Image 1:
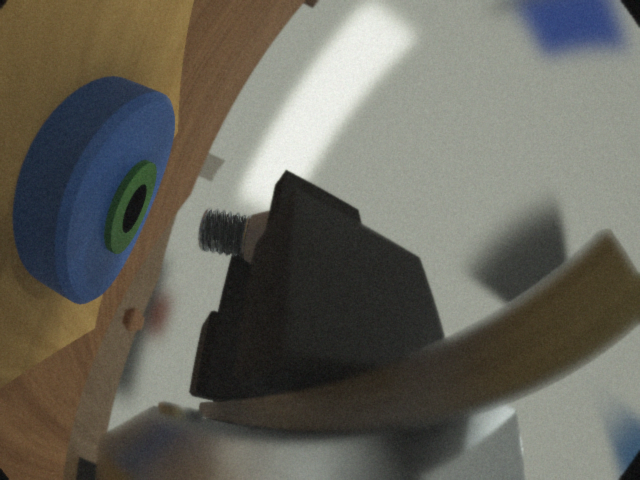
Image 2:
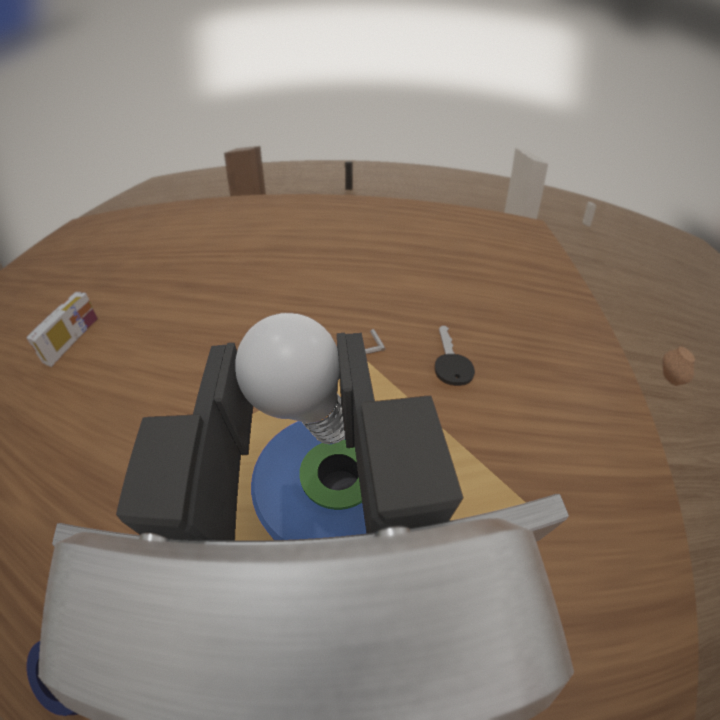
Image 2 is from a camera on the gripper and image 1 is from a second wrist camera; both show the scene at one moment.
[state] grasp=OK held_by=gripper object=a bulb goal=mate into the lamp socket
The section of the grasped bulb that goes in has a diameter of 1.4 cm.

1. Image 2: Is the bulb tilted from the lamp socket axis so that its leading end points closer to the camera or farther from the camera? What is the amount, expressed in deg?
farther, 1°

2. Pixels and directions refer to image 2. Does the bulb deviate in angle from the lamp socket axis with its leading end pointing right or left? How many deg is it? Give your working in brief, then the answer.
Leading end at (334, 426)
30 mm back along its center line: (288, 367)
If it were straight, that would be at (327, 357)
The difference has a component of 39.5 px left
At about 3.89 px/mm, that's 39.5 / 3.89 = 10.2 mm
Its tail end leans asin(10.2 / 30) = 20° that way, so its leading end points right
So: right, 20°

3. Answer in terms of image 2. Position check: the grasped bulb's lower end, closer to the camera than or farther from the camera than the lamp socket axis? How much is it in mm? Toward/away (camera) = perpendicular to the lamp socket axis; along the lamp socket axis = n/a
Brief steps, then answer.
Image 2: leading end at (334, 426), lamp socket at (338, 471)
Image 1: leading end at (205, 229), lamp socket at (134, 208)
Let g be the gap along the axis, d the offset away from image 2's camera, and s the offset to the right in image 2
s ≈ 0.3 mm
In image 2 it looks 14.5 mm out along the axis: 0.47 g + 0.88 d = 14.5
In image 1 it looks 22.6 mm out along the axis: 0.95 g + 0.19 d + 0.24 s = 22.6
Solving: g = 22.9 mm, d = 4.3 mm
So: farther, 4.3 mm
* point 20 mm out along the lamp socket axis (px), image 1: (192, 234)
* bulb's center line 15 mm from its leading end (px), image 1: (251, 237)
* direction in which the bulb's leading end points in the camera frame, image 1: [-0.97, -0.18, -0.17]
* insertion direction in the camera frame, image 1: [-0.83, -0.38, -0.41]
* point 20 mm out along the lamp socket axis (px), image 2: (334, 442)
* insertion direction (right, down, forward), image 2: [0.00, 0.73, 0.69]
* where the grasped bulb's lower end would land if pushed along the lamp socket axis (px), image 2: (337, 461)
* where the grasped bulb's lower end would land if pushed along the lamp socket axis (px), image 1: (141, 200)

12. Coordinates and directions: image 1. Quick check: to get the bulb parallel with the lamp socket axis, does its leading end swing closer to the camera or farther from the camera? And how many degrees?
closer, 16°

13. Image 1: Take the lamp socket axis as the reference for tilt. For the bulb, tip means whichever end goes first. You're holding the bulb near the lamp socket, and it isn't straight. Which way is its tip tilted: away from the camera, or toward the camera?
away
